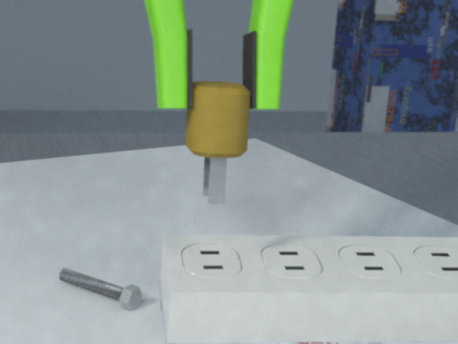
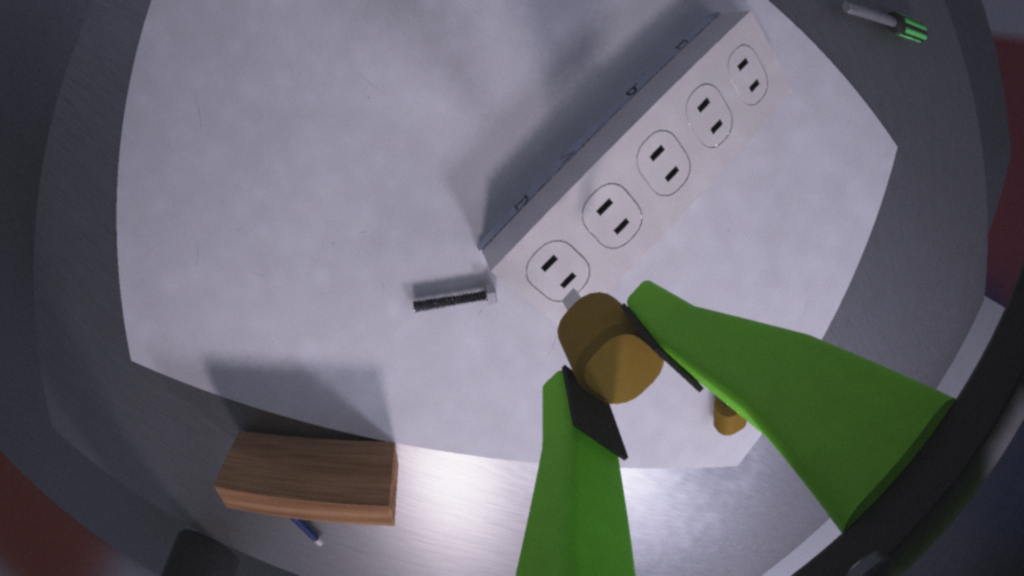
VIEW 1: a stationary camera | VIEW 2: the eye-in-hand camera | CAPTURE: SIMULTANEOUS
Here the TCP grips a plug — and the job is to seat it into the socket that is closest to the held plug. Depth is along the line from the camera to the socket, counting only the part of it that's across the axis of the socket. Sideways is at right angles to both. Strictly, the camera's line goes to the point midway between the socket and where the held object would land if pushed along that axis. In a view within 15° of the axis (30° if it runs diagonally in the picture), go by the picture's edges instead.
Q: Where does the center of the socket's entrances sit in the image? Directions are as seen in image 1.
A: (211, 259)

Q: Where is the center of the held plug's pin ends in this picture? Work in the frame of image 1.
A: (213, 199)

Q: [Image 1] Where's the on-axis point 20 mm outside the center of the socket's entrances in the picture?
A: (214, 215)

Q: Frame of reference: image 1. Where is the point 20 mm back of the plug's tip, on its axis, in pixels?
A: (215, 149)

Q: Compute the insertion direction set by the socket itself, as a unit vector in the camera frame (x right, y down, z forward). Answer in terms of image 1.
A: [-0.08, 0.92, 0.37]

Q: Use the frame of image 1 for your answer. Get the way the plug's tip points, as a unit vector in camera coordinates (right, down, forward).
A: [-0.05, 0.98, 0.21]

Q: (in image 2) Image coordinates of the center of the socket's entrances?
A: (559, 272)

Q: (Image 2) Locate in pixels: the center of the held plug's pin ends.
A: (580, 304)

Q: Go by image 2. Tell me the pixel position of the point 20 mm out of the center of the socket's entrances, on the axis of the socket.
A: (576, 293)

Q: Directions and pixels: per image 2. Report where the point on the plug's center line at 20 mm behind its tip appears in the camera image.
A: (596, 328)

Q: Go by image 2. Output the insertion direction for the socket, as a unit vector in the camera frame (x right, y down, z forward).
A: [-0.23, -0.45, 0.86]

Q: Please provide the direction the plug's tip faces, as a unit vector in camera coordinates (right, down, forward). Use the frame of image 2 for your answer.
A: [-0.10, -0.35, 0.93]

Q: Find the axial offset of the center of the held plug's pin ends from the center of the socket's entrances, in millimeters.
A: 26.8

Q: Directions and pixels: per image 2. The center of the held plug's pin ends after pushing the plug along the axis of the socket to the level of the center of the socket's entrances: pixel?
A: (557, 274)

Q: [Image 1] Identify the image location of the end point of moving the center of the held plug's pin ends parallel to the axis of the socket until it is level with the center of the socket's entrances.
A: (208, 259)

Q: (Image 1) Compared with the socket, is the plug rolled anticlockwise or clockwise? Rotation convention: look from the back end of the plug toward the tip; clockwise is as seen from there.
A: anticlockwise

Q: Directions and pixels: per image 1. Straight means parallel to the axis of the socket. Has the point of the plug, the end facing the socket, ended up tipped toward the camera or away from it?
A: Toward the camera
